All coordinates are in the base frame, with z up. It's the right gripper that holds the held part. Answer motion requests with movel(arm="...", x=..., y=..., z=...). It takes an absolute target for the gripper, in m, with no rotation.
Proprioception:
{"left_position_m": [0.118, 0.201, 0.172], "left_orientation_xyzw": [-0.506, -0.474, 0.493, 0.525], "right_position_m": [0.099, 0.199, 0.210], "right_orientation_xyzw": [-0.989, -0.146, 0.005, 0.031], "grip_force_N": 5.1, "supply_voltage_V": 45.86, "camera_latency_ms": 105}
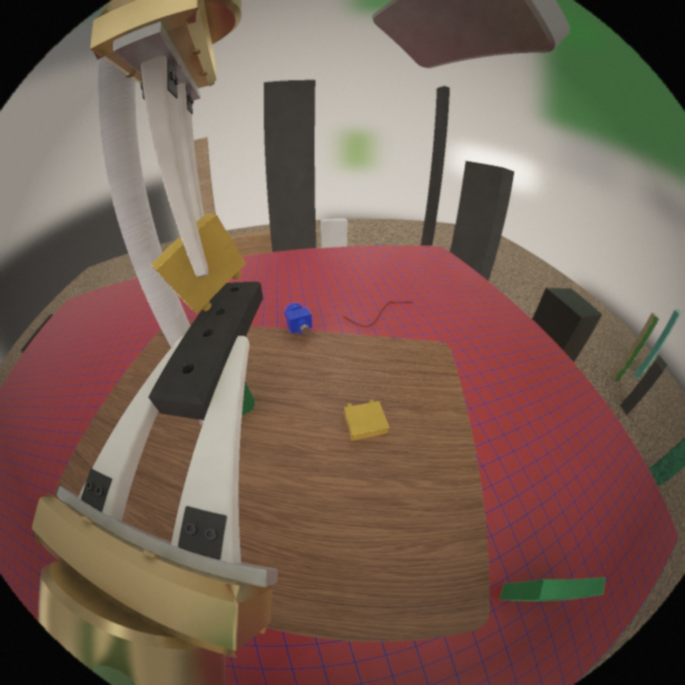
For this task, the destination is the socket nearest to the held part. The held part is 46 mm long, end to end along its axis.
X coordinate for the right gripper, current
0.099 m
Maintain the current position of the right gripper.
movel(arm="right", x=0.099, y=0.199, z=0.210)
